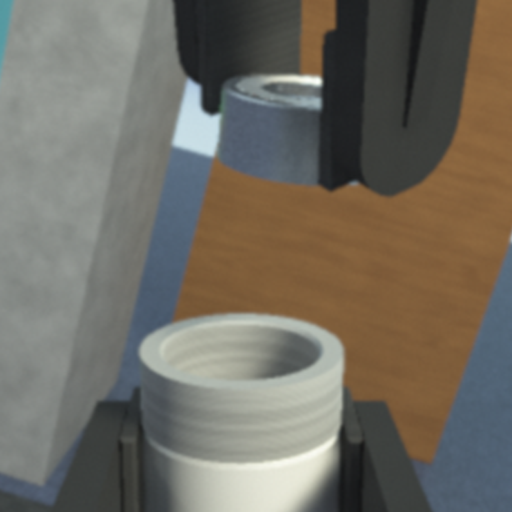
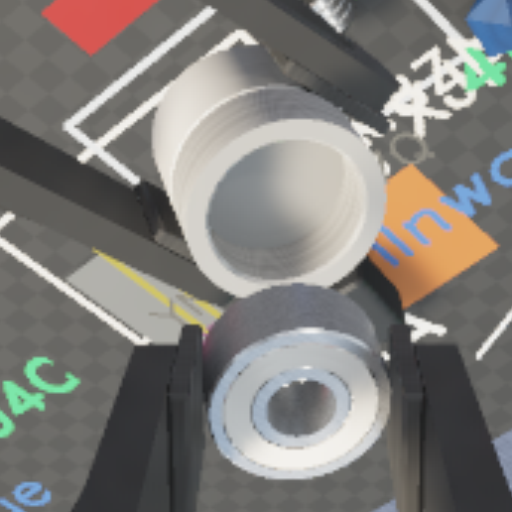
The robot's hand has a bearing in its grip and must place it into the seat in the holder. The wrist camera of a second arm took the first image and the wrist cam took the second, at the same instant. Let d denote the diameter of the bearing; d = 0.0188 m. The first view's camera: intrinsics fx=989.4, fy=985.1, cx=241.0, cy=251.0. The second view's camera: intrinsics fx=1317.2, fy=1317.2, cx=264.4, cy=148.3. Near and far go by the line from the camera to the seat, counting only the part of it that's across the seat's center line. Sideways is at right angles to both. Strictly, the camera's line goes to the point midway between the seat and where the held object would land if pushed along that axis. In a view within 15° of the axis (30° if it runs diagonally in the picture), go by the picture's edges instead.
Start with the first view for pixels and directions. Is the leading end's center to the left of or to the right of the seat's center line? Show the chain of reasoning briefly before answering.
Leading end at (299, 161), seat at (241, 347)
Gap along the axis ≈ 23.9 mm
Pushed straight in, it lands at (296, 356)
Its miss has a component of 54.7 px to the right
Scale that way ≈ 8.22 px/mm
Offset = 54.7 / 8.22 = 6.7 mm
Answer: right
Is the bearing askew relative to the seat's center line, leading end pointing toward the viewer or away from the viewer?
away
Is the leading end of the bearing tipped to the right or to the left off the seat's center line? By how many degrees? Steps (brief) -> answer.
Leading end at (299, 161)
10 mm back along its center line: (308, 74)
If it were straight, that would be at (300, 72)
The difference has a component of 7.9 px to the right
At about 9.06 px/mm, that's 7.9 / 9.06 = 0.9 mm
Its back end leans asin(0.9 / 10) = 5° that way, so its leading end points to the left
Answer: left, 5°
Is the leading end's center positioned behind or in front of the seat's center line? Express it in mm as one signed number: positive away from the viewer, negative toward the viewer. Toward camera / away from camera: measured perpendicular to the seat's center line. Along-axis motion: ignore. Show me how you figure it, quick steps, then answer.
The first view: leading end at (299, 161), seat at (241, 347)
The second view: leading end at (288, 358), seat at (287, 213)
Let g be the gap along the axis, d the offset away from the first view's camera, and s the offset to the right in the first view
s ≈ 6.7 mm
In the first view it looks 21.2 mm out along the axis: 0.93 g + 0.37 d - 0.01 s = 21.2
In the second view it looks 13.3 mm out along the axis: 0.55 g + 0.76 d + 0.36 s = 13.3
Solving: g = 24.1 mm, d = -3.1 mm
Answer: -3.1
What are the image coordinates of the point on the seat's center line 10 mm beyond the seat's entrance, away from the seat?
(241, 270)
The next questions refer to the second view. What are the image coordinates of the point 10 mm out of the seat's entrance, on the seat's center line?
(310, 255)
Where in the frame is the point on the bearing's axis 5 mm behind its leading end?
(296, 388)
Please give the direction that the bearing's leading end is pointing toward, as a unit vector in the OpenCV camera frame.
[-0.13, -0.46, 0.88]
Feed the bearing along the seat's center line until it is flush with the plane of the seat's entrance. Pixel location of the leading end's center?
(236, 244)
